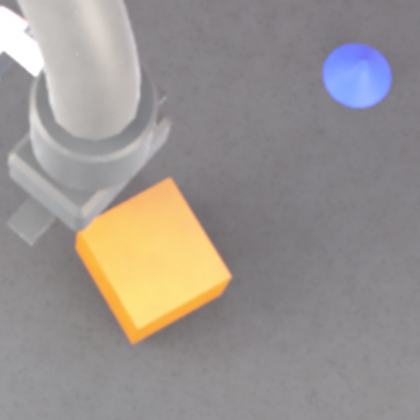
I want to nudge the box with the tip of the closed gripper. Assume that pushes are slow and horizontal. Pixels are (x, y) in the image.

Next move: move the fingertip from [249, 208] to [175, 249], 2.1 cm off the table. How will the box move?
It slides along with almost no turn.
